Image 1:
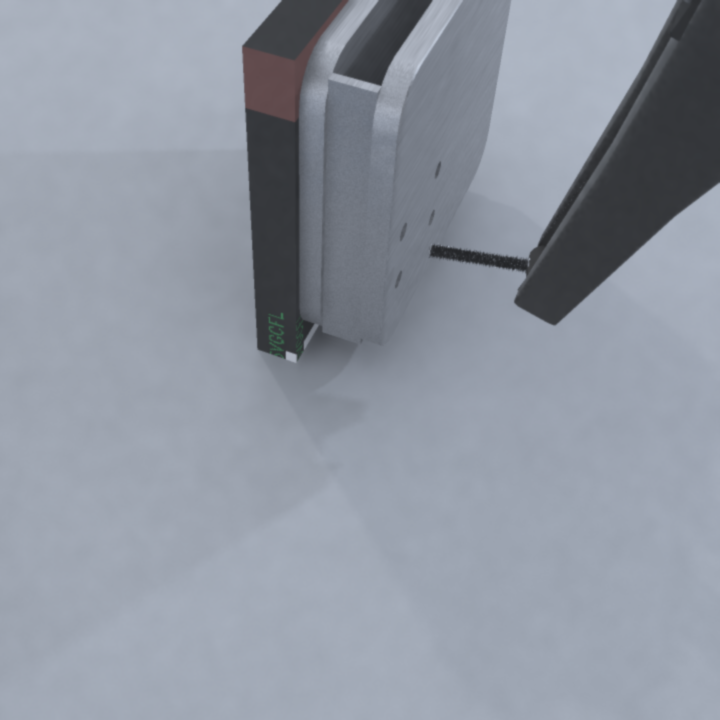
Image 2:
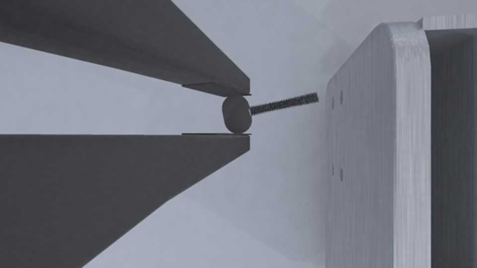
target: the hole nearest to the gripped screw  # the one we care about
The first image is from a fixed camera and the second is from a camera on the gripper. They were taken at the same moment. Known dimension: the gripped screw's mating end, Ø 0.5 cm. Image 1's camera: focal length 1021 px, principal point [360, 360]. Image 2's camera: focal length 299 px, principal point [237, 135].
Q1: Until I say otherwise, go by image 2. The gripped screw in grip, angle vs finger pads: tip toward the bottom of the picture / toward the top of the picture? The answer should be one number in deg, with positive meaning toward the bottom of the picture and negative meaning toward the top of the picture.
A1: -11
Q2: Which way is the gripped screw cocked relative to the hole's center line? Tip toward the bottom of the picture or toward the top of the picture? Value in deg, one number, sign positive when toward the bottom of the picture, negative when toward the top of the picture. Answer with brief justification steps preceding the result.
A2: Tip at [318, 96]
30 mm back along its center line: [248, 111]
If it were straight, that would be at [246, 98]
The difference has a component of 13.6 px toward the bottom of the picture
At about 2.32 px/mm, that's 13.6 / 2.32 = 5.9 mm
Its tail end leans asin(5.9 / 30) = 11° that way, so its tip points toward the top of the picture
Answer: -11
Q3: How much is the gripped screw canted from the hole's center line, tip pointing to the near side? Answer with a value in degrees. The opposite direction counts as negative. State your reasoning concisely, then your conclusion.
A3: If it were straight, the gripped screw would be seen about 83° from end-on
It's seen about 82° from end-on
Its tail end leans 83 - 82 = 1° to the near side, so its tip points to the far side
Answer: -1
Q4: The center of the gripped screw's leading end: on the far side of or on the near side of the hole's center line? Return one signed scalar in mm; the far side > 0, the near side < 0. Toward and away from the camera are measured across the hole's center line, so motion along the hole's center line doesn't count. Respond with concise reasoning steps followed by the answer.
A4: Image 2: tip at [318, 96], hole at [341, 97]
Image 1: tip at [429, 250], hole at [403, 232]
Let g be the gap along the axis, d the offset away from image 2's camera, and s the offset downward in image 2
s ≈ -0.5 mm
In image 2 it looks 9.2 mm out along the axis: 0.98 g + 0.19 d = 9.2
In image 1 it looks 2.9 mm across the axis (down is positive): 0.8 d - 0.6 s = 2.9
Solving: g = 8.8 mm, d = 3.2 mm
Answer: +3.2
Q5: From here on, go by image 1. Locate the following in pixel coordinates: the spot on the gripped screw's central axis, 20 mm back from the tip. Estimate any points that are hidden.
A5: [496, 260]
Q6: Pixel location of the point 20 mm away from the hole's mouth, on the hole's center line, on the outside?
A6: [467, 251]
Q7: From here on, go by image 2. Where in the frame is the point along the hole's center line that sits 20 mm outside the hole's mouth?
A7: [291, 98]
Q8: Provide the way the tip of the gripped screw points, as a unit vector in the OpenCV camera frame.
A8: [0.97, -0.20, -0.14]
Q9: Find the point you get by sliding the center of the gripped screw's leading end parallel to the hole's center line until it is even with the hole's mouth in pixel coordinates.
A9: [339, 96]
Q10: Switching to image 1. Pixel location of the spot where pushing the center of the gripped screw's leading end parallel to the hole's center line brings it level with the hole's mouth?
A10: [401, 241]
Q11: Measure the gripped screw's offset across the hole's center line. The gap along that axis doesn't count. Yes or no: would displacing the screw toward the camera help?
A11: Yes
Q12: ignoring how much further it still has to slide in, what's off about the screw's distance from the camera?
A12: it's too far
